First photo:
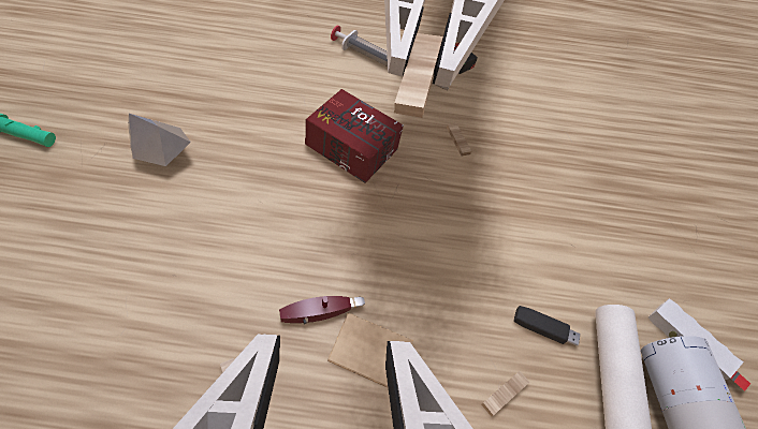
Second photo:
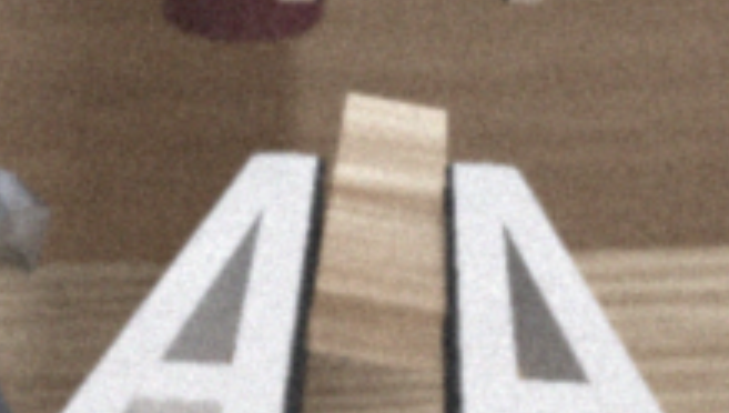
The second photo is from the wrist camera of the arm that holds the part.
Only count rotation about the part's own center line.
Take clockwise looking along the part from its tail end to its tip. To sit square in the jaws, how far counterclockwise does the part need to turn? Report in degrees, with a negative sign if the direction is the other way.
+7
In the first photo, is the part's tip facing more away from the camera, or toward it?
toward
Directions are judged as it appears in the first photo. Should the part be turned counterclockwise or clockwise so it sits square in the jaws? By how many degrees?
7° clockwise
